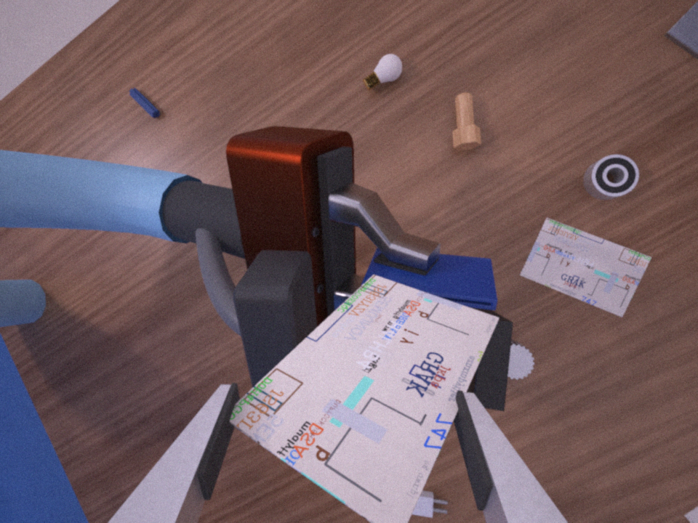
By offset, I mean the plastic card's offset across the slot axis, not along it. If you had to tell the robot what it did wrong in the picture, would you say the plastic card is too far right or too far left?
I'd say it's too far right.

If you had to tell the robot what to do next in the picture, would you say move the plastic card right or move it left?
I'd say move it left.

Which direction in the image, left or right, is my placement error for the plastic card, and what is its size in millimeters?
Right, 2.0 mm

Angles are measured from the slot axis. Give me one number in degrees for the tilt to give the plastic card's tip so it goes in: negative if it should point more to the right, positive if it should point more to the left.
+17.9°

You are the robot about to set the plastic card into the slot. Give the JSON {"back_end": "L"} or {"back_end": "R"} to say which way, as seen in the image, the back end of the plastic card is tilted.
{"back_end": "L"}

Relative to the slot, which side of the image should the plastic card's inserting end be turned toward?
Left

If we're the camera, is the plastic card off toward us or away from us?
toward us

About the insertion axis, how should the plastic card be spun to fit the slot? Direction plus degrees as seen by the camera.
CCW 2.7°

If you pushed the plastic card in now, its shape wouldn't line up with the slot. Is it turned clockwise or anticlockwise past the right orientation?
It's turned clockwise past it.

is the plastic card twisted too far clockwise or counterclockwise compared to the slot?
clockwise
